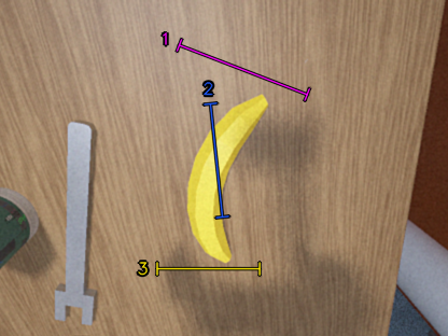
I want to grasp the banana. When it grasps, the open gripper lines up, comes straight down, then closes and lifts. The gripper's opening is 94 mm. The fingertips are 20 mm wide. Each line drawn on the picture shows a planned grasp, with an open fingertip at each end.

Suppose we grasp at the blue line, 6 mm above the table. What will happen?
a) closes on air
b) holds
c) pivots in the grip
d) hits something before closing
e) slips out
d
